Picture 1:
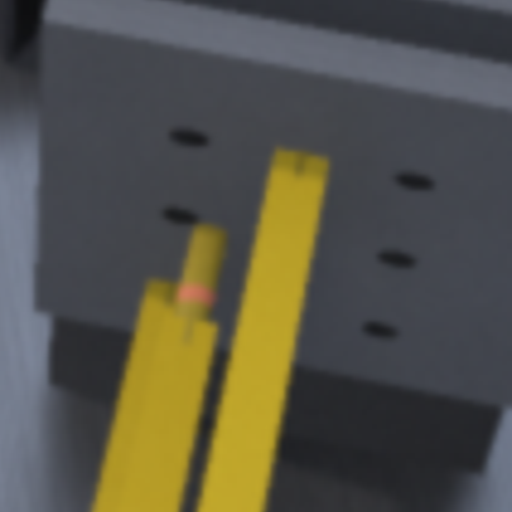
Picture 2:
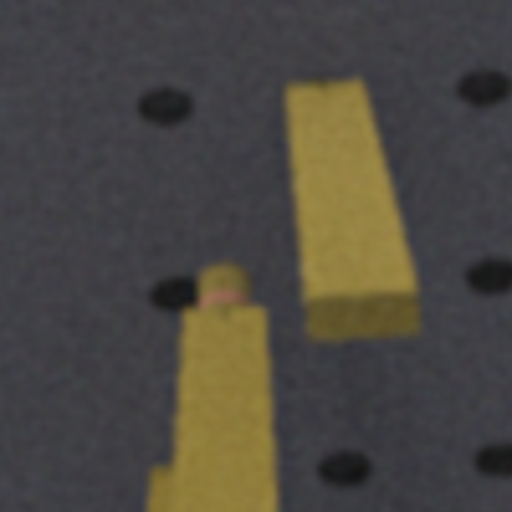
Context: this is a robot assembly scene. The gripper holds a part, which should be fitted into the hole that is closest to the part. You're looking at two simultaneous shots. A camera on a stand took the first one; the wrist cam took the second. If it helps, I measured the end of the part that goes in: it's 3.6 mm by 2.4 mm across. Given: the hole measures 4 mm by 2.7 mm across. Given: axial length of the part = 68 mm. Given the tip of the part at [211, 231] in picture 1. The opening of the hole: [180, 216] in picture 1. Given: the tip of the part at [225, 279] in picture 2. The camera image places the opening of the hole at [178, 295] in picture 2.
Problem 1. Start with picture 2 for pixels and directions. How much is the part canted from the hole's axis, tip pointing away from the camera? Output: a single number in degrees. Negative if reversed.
0.0

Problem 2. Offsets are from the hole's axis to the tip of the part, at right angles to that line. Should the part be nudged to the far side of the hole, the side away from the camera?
Yes

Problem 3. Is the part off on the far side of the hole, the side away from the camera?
No
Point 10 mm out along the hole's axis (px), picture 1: [162, 295]
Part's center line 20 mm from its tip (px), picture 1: [174, 395]
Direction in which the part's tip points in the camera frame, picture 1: [0.22, -0.78, 0.58]
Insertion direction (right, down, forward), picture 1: [0.22, -0.78, 0.58]
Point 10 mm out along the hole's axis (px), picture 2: [175, 334]
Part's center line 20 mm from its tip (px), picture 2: [225, 361]
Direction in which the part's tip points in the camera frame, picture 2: [0.00, -0.19, 0.98]
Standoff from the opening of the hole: 2 mm
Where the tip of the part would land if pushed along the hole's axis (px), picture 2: [225, 271]
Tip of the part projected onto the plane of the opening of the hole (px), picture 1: [214, 214]
